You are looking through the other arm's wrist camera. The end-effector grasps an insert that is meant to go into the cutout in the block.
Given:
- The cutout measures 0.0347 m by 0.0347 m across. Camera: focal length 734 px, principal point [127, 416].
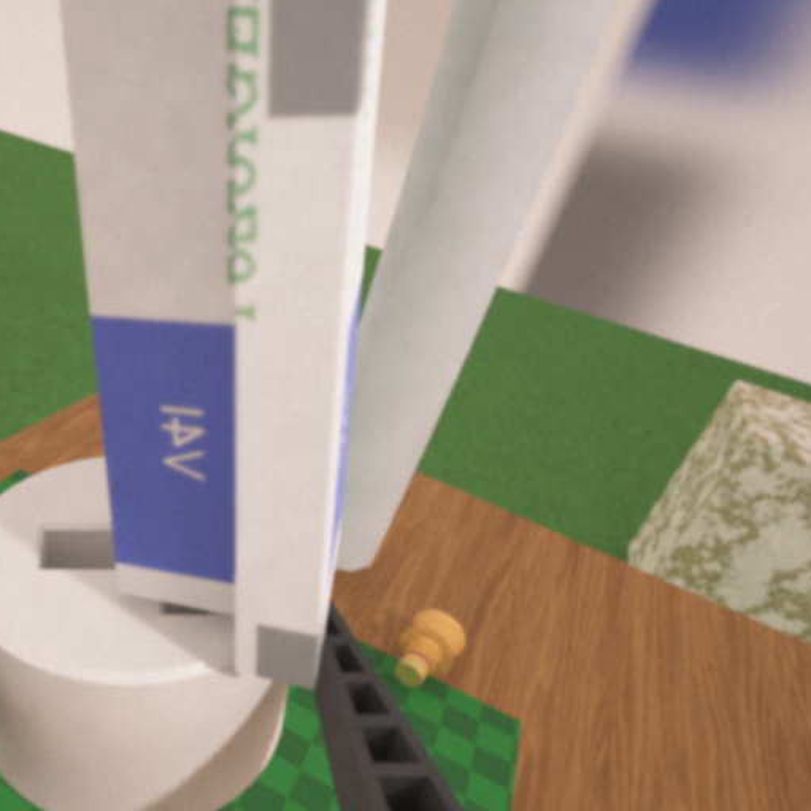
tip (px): [224, 593]
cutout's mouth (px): [132, 545]
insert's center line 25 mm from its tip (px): [223, 470]
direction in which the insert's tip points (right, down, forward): [0.07, 0.87, 0.48]
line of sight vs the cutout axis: 51.3°
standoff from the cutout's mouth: 0.14 cm
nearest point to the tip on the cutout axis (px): [132, 539]
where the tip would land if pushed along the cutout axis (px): [223, 599]
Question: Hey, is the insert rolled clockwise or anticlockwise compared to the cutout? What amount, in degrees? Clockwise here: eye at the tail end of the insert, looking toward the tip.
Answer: 19.7° clockwise
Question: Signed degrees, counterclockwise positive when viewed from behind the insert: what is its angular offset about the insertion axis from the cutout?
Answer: -19.7
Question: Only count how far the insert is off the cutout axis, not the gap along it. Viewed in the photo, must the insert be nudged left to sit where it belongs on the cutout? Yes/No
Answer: Yes
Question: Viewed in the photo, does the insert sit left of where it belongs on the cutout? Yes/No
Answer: No
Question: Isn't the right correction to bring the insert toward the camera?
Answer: No
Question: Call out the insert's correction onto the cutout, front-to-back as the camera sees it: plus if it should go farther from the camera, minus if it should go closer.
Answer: +13.3 mm
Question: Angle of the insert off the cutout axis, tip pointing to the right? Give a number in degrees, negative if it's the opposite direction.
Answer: 4.0
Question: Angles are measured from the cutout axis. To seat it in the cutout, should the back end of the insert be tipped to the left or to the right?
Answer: right
